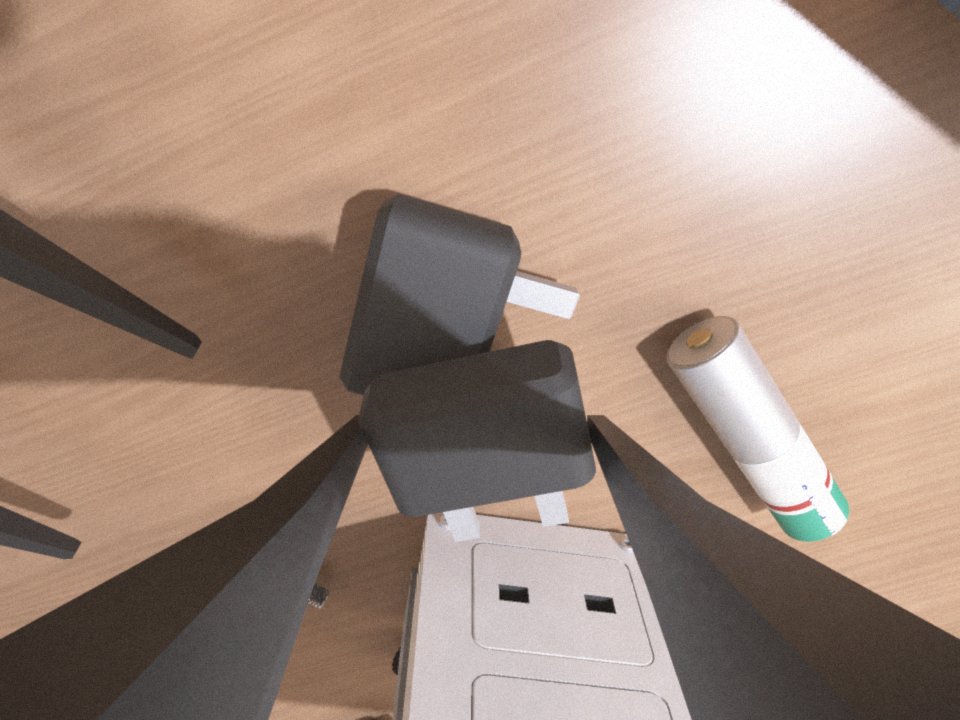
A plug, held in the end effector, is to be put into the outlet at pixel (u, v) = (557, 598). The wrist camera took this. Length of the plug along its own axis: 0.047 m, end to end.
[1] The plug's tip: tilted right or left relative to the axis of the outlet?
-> Right
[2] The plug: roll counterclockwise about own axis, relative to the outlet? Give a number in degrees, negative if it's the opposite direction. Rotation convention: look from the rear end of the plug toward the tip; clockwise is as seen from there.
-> 0
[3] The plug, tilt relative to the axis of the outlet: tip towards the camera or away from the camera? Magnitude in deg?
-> 14° away
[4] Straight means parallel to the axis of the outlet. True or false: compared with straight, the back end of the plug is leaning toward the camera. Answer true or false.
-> true
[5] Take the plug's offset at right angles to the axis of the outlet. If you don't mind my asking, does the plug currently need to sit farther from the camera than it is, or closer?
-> closer
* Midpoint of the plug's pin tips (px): (511, 527)
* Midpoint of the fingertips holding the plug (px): (479, 422)
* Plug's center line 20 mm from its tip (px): (492, 469)
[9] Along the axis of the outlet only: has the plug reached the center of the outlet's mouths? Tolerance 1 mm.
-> No
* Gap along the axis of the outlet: 15.6 mm
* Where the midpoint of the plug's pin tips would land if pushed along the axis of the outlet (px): (499, 574)
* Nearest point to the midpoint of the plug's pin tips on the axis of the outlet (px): (571, 551)
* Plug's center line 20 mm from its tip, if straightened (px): (527, 460)
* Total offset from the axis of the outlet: 15.5 mm
